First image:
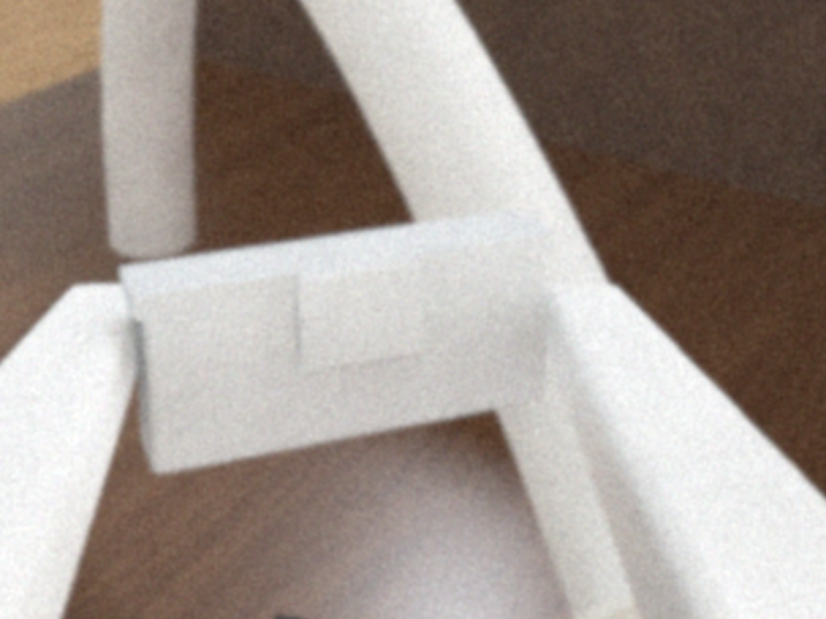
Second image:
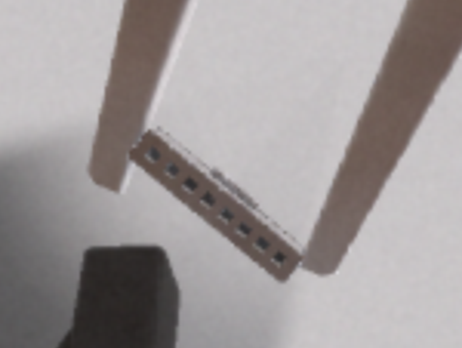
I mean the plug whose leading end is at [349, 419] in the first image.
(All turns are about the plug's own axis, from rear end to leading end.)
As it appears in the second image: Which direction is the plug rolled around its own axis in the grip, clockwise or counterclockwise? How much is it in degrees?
clockwise, 18°
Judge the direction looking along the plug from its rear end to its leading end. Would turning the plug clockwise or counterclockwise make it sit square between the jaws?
clockwise
